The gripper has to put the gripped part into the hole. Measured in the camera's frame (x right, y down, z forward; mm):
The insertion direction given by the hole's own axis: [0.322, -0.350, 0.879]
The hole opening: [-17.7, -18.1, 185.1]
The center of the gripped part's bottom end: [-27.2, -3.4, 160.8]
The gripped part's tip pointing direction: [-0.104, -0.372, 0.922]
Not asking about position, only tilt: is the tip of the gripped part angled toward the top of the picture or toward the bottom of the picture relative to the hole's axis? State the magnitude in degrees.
0°
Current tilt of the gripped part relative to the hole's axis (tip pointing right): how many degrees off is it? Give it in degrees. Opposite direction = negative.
-25
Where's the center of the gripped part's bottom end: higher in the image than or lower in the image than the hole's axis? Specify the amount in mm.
lower, 5 mm
